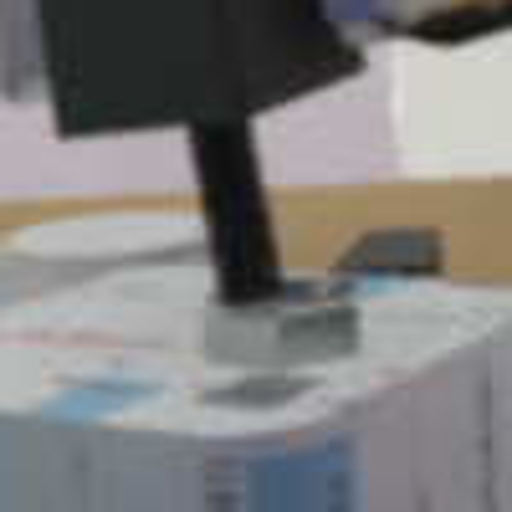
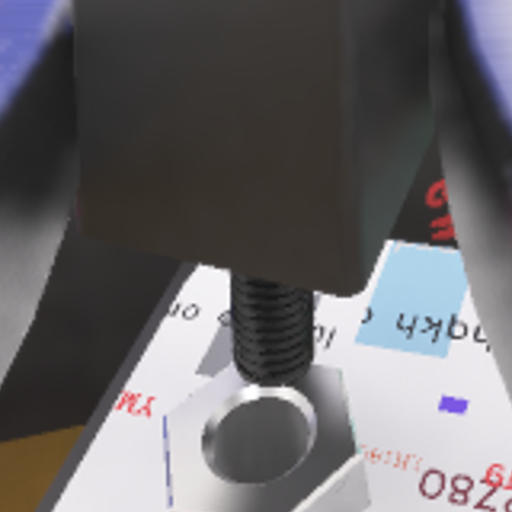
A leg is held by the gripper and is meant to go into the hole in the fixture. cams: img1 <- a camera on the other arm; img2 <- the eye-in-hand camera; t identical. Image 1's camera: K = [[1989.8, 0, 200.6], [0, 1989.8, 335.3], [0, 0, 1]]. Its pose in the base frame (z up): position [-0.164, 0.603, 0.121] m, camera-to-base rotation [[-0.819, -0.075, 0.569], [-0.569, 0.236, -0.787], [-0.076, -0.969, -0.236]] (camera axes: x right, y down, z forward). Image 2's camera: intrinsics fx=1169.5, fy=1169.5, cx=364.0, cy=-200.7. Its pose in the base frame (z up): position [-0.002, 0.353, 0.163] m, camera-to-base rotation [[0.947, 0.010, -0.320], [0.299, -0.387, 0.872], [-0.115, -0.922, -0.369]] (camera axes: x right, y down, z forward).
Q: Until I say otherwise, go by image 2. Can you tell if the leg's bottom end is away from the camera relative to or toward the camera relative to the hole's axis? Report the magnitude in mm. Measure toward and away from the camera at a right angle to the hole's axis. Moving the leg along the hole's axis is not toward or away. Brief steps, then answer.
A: Image 2: leading end at [274, 357], hole at [259, 432]
Image 1: leading end at [252, 297], hole at [280, 293]
Let g be the gap along the axis, d the offset away from image 2's camera, and s the offset to the right in image 2
s ≈ 2.7 mm
In image 2 it looks 5.8 mm out along the axis: 0.66 g + 0.75 d - 0.01 s = 5.8
In image 1 it looks -0.3 mm out along the axis: 0.98 g - 0.22 d + 0.01 s = -0.3
Solving: g = 1.2 mm, d = 6.7 mm
=> away, 6.7 mm
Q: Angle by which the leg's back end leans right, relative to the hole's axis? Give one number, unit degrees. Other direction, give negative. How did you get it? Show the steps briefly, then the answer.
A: Leading end at [274, 357]
30 mm back along its center line: [266, 89]
If it were straight, that would be at [224, 99]
The difference has a component of 43.0 px right
At about 11.6 px/mm, that's 43.0 / 11.6 = 3.7 mm
Its back end leans asin(3.7 / 30) = 7° that way, so its leading end points left
=> +7
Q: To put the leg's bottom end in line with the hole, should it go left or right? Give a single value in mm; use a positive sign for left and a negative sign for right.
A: +2.7
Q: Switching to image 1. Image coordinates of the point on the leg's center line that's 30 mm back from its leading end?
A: [198, 25]
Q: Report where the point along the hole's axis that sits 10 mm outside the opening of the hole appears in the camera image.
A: [274, 205]
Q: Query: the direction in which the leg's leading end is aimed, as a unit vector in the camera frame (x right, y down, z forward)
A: [0.20, 0.95, 0.23]
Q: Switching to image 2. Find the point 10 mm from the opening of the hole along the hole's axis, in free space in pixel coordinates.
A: [242, 350]
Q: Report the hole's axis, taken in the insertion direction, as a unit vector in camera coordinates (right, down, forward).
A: [0.11, 0.92, 0.37]
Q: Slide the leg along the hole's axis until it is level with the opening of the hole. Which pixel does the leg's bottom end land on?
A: [276, 366]
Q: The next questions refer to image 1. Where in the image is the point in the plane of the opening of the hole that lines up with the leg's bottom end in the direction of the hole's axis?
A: [253, 308]
